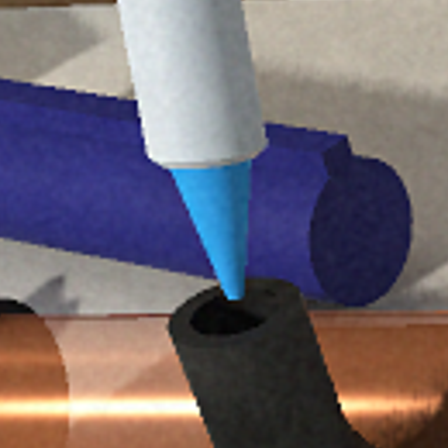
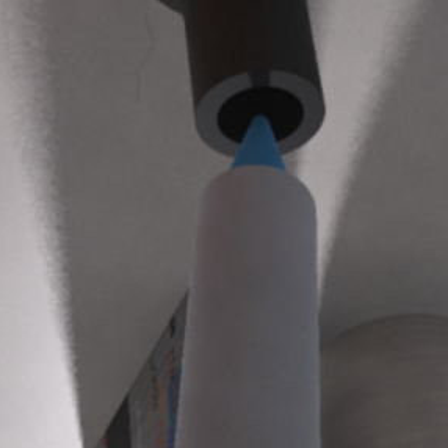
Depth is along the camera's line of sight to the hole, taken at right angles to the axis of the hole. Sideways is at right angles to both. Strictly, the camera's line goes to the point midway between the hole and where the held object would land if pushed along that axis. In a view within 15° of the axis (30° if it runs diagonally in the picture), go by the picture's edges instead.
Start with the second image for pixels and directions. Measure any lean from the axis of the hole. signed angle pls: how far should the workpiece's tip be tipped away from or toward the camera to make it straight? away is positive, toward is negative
-15°

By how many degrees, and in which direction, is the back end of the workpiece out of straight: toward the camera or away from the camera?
15°, toward the camera

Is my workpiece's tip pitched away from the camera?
Yes.

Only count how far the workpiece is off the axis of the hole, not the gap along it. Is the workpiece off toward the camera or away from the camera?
toward the camera

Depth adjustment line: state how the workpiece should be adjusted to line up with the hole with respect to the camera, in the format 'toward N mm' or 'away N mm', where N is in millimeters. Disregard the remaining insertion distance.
away 0.8 mm

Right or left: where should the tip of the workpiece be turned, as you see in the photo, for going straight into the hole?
left
